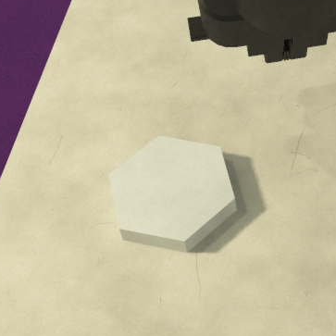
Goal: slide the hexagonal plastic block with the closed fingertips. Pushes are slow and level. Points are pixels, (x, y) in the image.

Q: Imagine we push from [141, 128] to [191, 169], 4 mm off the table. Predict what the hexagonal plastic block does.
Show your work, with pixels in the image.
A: In the image, it goes mostly right.
The center of mass is at [172, 192].
The push's line passes above the center of mass.
Pushing right, above the center of mass, turns it clockwise.
Answer: It slides, and turns clockwise by about 35° (seen from above).
